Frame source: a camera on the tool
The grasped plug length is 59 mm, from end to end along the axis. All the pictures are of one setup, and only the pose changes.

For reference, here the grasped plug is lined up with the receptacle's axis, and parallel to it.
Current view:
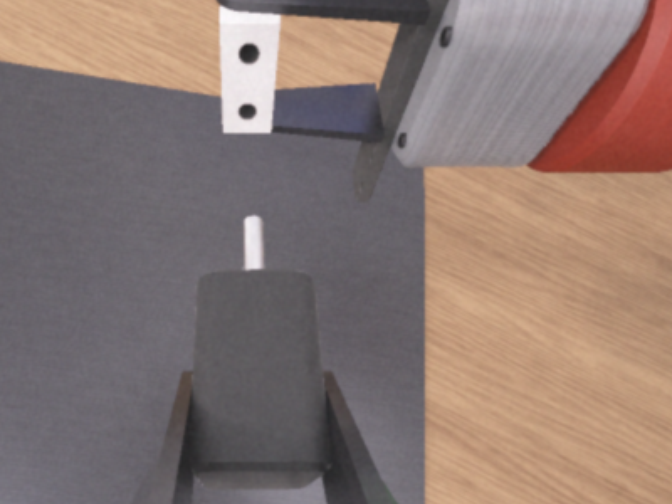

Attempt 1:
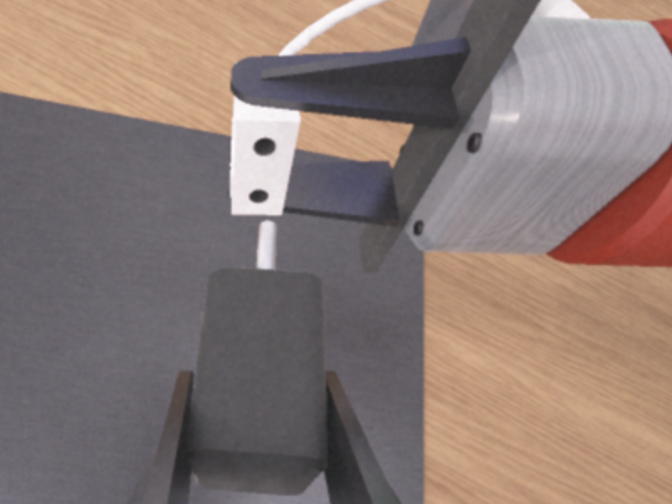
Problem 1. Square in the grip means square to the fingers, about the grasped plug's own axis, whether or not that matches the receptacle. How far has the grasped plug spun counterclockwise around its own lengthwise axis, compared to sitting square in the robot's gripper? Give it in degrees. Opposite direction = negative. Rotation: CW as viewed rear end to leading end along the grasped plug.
0
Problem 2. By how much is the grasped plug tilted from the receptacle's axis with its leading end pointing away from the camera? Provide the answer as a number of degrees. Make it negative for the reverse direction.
+4
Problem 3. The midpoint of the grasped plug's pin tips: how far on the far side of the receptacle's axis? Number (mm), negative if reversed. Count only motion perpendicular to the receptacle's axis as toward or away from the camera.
-2.3
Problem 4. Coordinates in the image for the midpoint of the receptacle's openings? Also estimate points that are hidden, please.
(261, 173)
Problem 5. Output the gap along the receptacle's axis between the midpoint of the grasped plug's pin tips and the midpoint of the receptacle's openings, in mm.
29.3 mm

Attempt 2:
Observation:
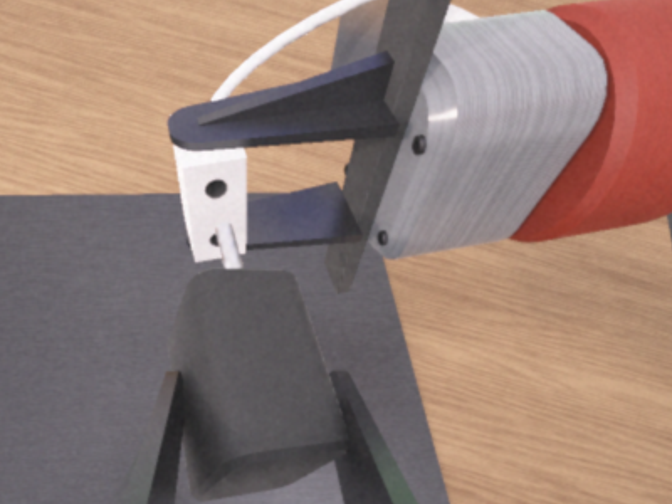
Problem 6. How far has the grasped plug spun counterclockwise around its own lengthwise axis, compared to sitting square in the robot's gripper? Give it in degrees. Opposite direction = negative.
-18
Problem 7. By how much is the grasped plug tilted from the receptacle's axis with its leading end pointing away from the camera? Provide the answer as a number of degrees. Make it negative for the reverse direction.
-3
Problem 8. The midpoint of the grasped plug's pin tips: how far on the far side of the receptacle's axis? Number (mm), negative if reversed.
-4.1
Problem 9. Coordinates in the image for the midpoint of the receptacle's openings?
(217, 215)
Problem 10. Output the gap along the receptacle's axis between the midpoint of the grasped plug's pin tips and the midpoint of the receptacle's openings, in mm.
16.7 mm

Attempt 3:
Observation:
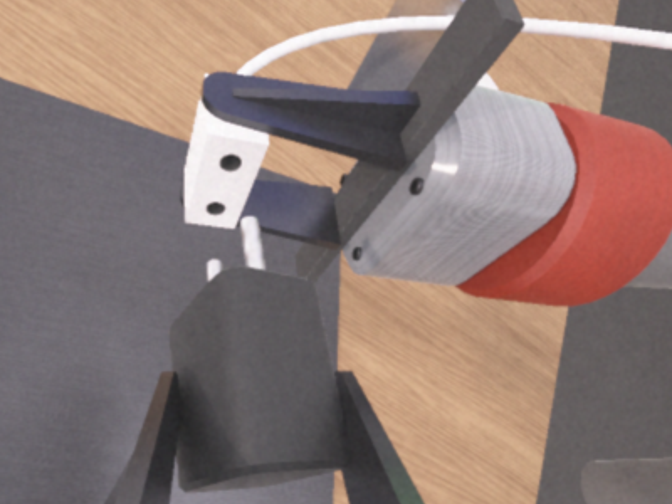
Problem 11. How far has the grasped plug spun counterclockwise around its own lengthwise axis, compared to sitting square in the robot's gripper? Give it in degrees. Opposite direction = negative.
-29
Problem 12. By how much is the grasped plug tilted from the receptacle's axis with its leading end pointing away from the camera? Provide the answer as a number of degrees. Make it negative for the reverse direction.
-1
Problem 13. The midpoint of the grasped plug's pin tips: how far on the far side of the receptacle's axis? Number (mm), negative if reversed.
-8.6
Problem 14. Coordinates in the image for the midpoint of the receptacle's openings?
(222, 187)
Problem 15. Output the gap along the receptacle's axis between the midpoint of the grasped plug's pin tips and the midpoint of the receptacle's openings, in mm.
26.3 mm

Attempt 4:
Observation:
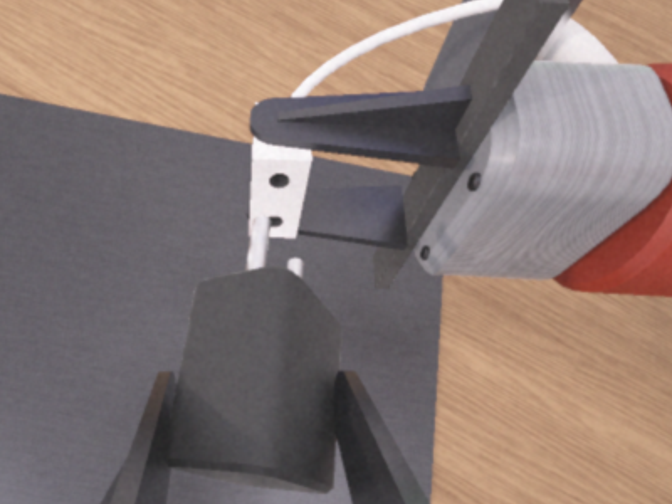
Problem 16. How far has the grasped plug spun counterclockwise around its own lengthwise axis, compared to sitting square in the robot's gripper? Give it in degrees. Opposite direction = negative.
+32
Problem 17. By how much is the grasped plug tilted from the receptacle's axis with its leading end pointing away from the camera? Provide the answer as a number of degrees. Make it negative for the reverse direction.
-1
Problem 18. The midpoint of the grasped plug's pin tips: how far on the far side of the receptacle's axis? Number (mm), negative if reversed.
-19.5
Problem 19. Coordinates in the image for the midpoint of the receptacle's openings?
(276, 202)
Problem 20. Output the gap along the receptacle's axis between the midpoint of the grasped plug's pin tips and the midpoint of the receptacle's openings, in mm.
29.4 mm

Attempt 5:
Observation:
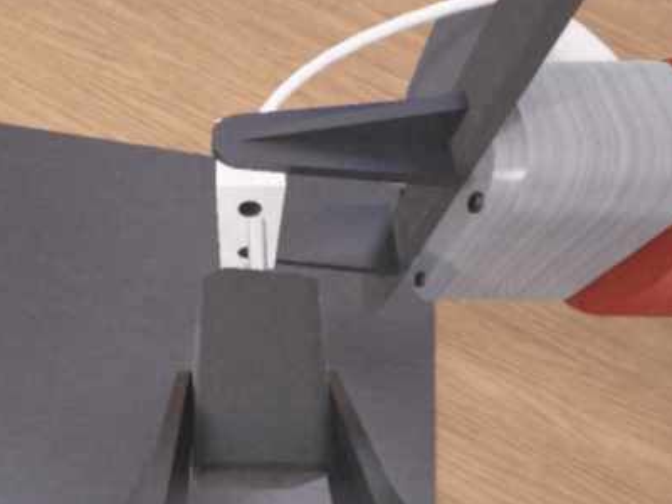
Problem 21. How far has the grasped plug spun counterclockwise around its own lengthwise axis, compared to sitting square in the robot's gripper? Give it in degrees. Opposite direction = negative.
-8
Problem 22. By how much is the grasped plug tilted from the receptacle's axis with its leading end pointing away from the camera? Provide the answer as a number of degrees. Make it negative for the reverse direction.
0
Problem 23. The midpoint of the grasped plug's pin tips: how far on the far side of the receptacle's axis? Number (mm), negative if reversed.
-6.2
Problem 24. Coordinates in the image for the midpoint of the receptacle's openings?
(248, 232)
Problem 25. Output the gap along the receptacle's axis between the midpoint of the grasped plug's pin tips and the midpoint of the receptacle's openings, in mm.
8.8 mm

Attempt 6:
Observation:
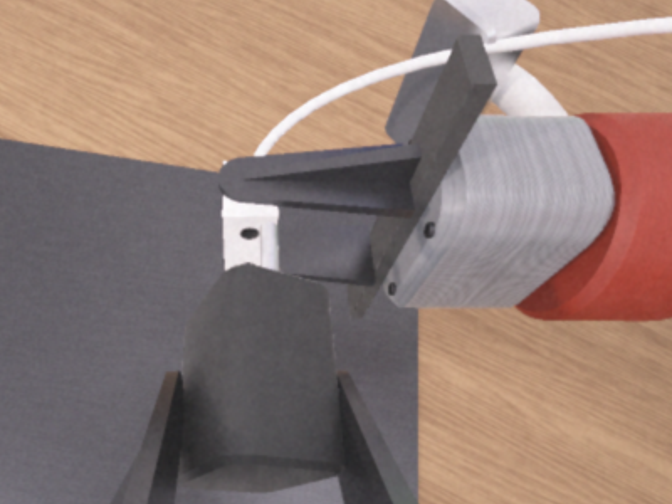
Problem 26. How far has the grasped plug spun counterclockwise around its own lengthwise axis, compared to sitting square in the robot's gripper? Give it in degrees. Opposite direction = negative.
-24
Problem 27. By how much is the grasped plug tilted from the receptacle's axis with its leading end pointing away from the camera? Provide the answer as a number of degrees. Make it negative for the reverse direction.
+2
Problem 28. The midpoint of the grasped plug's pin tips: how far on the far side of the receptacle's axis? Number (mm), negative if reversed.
-28.6
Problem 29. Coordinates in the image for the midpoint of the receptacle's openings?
(248, 251)
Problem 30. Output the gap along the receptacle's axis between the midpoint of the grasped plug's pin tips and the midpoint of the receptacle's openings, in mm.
19.7 mm

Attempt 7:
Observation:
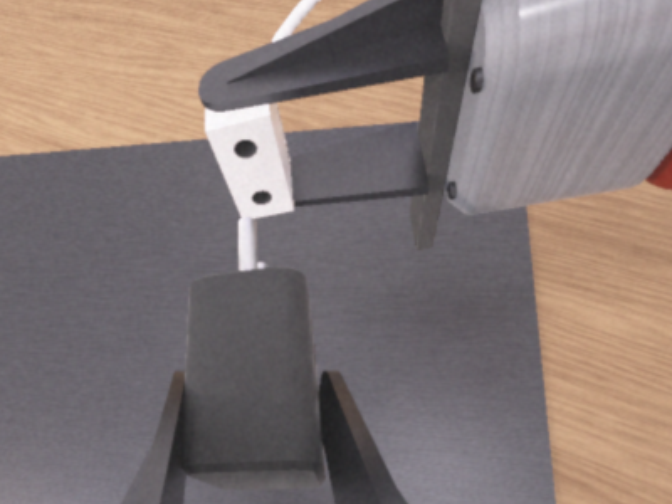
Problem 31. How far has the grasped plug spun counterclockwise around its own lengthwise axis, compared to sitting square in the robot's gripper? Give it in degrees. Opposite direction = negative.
+12
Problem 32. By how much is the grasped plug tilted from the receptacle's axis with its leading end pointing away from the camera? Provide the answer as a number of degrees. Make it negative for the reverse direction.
0
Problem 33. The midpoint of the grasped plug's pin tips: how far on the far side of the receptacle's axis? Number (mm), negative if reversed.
-2.0
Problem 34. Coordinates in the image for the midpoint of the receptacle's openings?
(254, 175)
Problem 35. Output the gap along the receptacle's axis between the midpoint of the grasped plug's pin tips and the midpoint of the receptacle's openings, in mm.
25.7 mm
